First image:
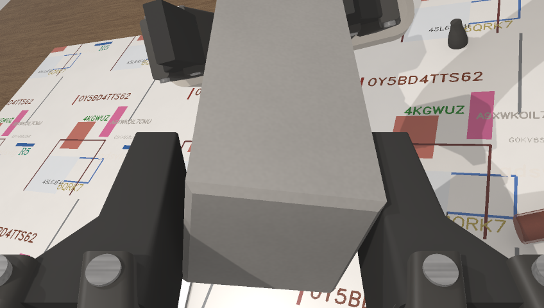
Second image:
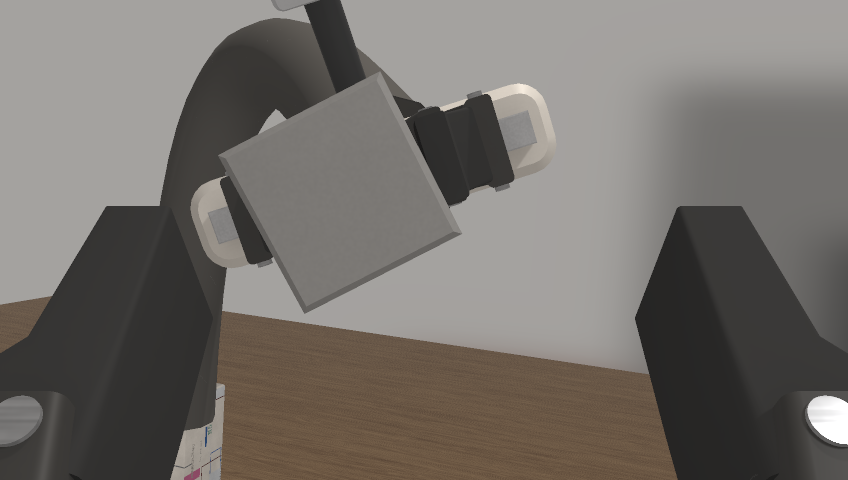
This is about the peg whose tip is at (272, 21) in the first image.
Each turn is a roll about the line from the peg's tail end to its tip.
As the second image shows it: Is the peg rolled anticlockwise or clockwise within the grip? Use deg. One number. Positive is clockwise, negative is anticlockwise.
-9.4
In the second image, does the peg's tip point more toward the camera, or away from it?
toward
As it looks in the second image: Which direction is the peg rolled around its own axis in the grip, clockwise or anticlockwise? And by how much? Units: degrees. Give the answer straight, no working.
9.4° anticlockwise
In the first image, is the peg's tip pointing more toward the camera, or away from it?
away
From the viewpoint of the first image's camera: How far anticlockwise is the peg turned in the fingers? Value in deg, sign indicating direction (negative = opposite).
-9.4
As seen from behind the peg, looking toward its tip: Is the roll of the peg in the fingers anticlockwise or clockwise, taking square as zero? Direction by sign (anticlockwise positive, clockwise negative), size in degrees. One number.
-9.4
